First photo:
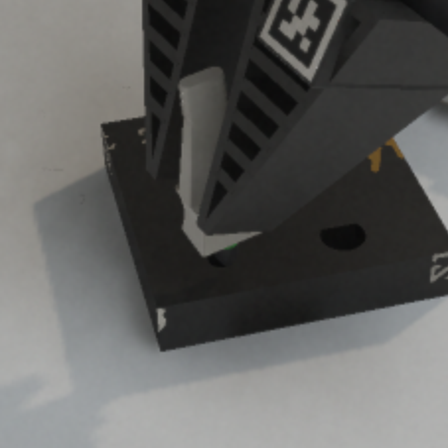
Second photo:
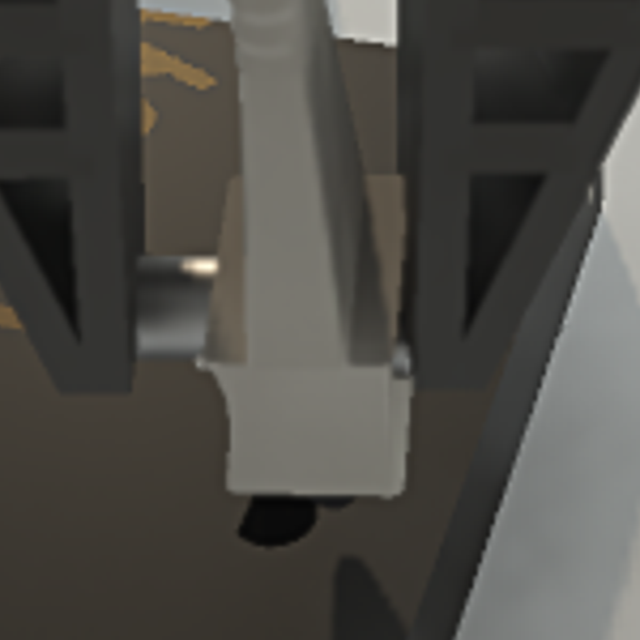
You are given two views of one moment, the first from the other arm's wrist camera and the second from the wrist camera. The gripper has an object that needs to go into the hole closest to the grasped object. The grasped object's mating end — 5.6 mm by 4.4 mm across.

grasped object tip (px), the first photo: (227, 262)
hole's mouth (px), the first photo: (221, 258)
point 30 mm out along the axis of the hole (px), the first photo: (218, 152)
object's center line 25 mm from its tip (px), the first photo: (215, 176)
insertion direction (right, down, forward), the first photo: [0.04, 0.74, 0.67]
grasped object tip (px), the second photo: (334, 494)
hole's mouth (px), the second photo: (273, 512)
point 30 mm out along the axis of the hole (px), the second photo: (238, 166)
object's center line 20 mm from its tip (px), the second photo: (311, 290)
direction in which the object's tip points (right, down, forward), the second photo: [0.09, 0.62, 0.78]
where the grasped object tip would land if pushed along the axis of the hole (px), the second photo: (336, 520)
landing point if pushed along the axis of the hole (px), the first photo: (228, 270)
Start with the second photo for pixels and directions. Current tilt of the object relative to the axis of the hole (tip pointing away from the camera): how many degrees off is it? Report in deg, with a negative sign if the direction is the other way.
+5
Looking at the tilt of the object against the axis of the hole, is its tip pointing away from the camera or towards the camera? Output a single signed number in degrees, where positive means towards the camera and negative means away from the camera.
-5
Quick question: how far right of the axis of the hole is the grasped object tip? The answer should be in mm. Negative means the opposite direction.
+4.2
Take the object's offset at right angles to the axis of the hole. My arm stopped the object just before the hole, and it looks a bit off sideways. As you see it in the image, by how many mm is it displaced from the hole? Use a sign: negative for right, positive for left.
-4.2 mm
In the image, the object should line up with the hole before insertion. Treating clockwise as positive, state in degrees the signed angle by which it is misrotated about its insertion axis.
-12°
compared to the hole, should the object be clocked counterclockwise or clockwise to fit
clockwise
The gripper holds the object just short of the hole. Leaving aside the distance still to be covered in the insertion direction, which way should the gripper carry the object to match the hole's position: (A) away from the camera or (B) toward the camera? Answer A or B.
A
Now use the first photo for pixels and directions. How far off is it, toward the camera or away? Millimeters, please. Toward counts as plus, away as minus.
+4.1 mm
